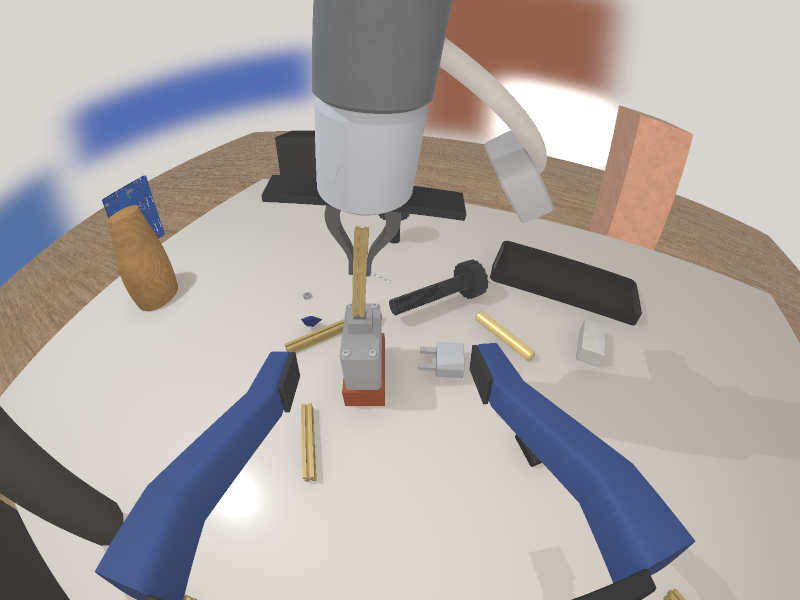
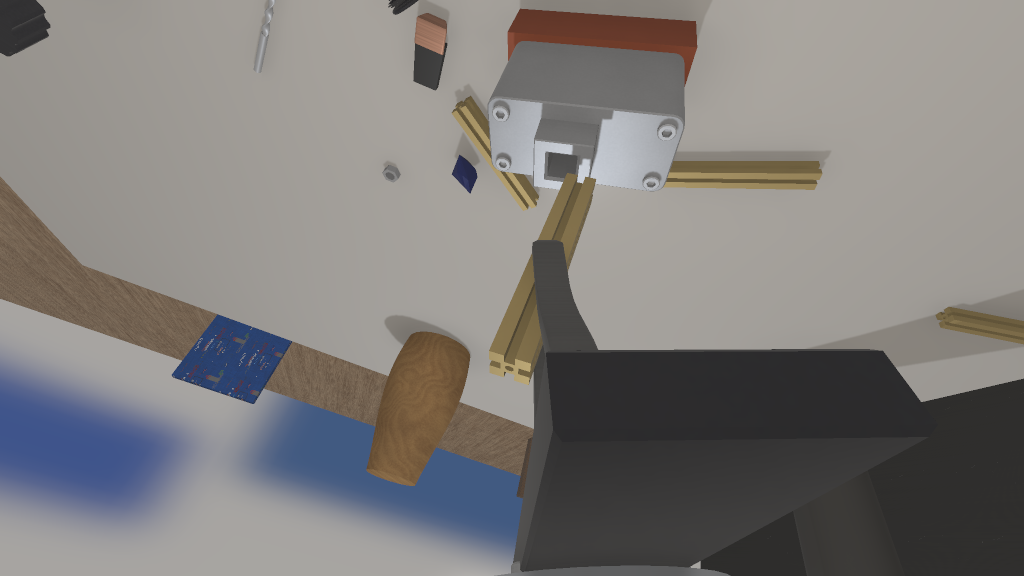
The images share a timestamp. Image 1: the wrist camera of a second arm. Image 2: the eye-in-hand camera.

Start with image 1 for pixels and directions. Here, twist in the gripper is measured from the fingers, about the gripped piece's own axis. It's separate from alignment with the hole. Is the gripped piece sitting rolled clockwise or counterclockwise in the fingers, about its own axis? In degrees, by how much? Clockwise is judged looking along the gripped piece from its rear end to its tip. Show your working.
Across its tip, its midline runs from [352, 312] to [364, 313]
Square in the fingers, that would run from [352, 312] to [364, 313]
So it's rolled about 0°
=> 0 degrees
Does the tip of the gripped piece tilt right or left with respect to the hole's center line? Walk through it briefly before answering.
Tip at [358, 312]
50 mm back along its center line: [360, 259]
If it were straight, that would be at [353, 262]
The difference has a component of 7.0 px right
At about 1.35 px/mm, that's 7.0 / 1.35 = 5.2 mm
Its rear end leans asin(5.2 / 50) = 6° that way, so its tip points left
=> Left
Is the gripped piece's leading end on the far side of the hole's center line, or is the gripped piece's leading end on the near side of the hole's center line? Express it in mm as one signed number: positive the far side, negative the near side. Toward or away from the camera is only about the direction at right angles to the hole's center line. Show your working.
Image 1: tip at [358, 312], hole at [360, 314]
Image 2: tip at [579, 188], hole at [561, 168]
Let g be the gap along the axis, d the offset away from image 1's camera, and s the offset to the right in image 1
s ≈ -1.2 mm
In image 1 it looks 1.6 mm out along the axis: 0.74 g + 0.68 d = 1.6
In image 2 it looks 7.8 mm across the axis (right is positive): -0.96 d - 0.26 s = 7.8
Solving: g = 9.3 mm, d = -7.8 mm
=> -7.8
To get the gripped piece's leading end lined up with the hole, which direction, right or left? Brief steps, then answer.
Tip at [358, 312], hole at [360, 314]
Gap along the axis ≈ 9.3 mm
Pushed straight in, it lands at [359, 321]
Its miss has a component of 1.4 px left
Scale that way ≈ 1.17 px/mm
Offset = 1.4 / 1.17 = 1.2 mm
=> Right
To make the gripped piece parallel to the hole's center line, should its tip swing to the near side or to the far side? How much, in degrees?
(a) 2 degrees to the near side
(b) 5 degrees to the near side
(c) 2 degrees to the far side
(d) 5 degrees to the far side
d
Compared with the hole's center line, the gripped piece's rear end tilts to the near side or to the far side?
Far side
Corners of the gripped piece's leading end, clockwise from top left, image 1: [353, 308], [365, 309], [364, 317], [351, 316]
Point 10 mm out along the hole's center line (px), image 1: [359, 306]
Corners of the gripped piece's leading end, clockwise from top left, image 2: [567, 172], [596, 178], [591, 203], [563, 197]
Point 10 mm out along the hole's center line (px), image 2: [556, 186]
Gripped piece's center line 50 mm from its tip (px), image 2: [538, 292]
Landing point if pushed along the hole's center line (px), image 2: [583, 171]
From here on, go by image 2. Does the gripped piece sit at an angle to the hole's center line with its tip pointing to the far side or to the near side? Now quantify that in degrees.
Far side, 5 degrees
